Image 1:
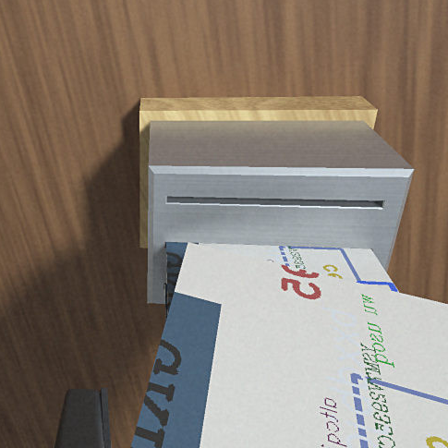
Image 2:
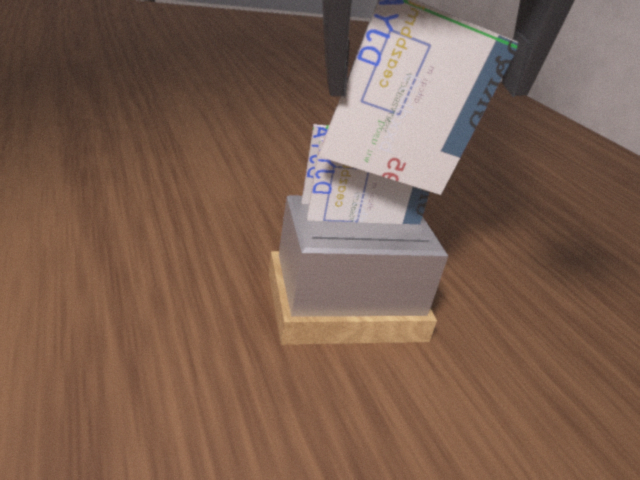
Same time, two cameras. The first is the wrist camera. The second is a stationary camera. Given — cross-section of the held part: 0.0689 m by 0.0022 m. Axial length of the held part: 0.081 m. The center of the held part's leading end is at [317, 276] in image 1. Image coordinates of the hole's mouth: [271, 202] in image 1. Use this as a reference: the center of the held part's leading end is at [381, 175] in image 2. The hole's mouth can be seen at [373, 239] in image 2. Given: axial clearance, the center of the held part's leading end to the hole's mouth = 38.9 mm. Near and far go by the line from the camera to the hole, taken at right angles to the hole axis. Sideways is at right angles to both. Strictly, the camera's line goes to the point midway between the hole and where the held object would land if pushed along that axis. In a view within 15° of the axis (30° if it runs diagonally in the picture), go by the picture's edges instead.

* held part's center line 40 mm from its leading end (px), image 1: [329, 400]
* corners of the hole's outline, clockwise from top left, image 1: [168, 196], [382, 201], [380, 208], [168, 203]
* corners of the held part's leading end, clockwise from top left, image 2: [319, 155], [438, 192], [439, 194], [320, 157]
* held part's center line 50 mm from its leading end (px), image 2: [423, 82]
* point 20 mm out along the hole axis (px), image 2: [381, 207]
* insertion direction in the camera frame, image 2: [-0.15, 0.83, 0.53]
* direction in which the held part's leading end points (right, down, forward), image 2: [-0.35, 0.82, 0.46]
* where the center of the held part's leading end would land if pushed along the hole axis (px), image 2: [365, 238]
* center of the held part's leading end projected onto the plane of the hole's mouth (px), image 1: [284, 203]

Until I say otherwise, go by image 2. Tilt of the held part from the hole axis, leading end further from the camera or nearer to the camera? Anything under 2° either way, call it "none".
nearer

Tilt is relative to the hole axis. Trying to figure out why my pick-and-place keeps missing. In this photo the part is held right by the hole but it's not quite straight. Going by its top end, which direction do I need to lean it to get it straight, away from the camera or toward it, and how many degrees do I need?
Toward the camera, 5°

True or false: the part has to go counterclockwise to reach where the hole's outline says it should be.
True.

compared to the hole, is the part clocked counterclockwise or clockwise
clockwise

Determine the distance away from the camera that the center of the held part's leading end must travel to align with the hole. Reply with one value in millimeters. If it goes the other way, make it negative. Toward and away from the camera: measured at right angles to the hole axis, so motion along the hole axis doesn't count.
1

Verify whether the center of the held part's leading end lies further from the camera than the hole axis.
no
